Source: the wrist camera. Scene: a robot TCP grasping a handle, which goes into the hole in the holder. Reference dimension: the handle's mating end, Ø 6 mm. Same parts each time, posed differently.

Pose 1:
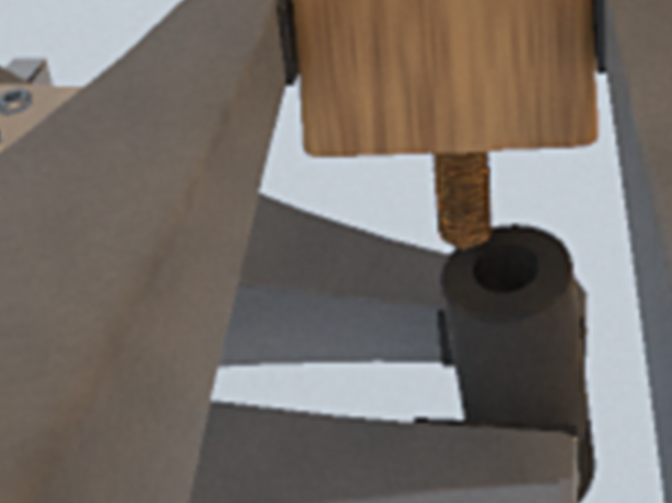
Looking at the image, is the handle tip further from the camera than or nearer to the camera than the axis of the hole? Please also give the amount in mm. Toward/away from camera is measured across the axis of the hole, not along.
further, 5.8 mm
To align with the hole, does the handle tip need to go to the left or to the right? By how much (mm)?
right, 3.6 mm
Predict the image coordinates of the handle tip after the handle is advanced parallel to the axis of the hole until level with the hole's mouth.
[466, 235]

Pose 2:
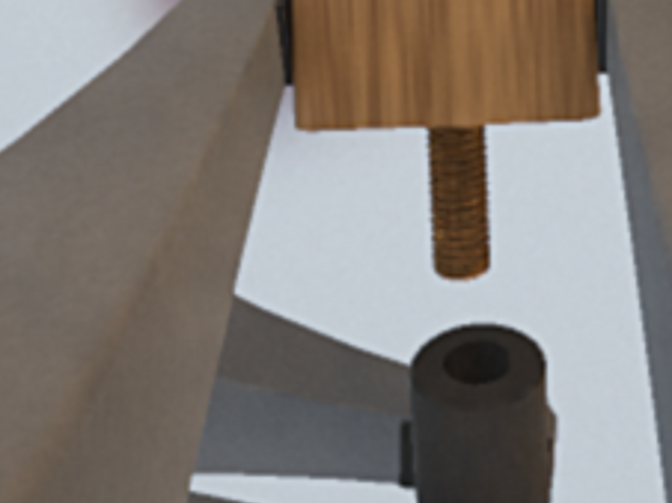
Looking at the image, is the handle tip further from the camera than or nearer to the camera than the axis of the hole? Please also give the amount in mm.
further, 2.1 mm
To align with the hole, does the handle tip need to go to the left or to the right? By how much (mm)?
right, 1.2 mm
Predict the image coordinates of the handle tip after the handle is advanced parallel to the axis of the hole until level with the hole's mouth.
[465, 349]

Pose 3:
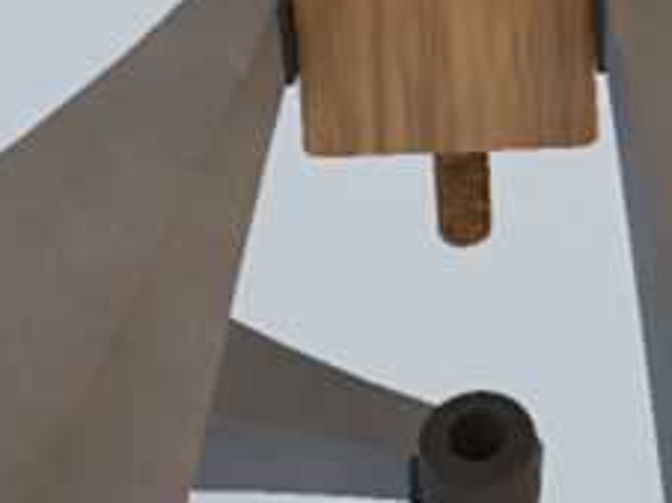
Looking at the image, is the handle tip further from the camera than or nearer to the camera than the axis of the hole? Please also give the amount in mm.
0.0 mm
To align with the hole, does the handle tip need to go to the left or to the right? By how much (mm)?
0.0 mm
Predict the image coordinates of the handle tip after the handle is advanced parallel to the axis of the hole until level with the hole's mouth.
[477, 435]

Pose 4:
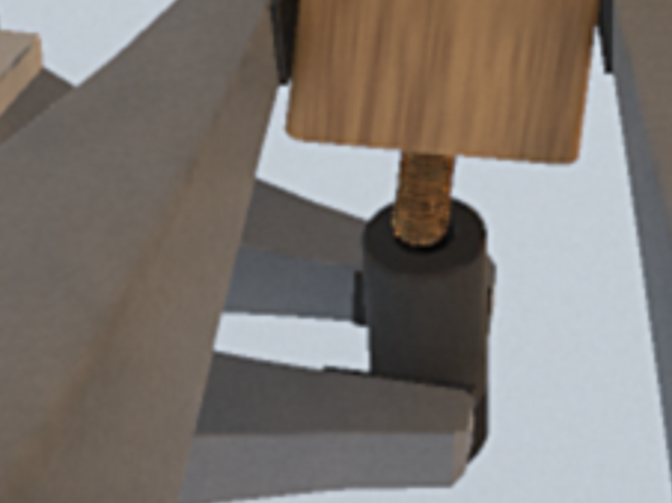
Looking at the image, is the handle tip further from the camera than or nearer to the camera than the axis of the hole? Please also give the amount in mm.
nearer, 2.1 mm
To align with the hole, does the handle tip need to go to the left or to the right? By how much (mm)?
right, 0.5 mm
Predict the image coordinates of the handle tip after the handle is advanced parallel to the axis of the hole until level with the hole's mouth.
[420, 246]

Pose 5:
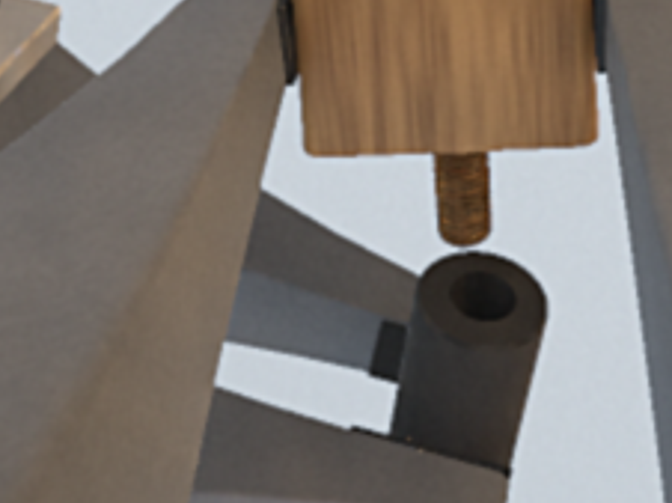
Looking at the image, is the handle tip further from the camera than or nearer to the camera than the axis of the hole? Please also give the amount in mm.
further, 7.0 mm
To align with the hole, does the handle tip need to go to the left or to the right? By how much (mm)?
right, 3.2 mm
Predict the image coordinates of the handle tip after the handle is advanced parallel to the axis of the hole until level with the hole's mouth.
[462, 242]
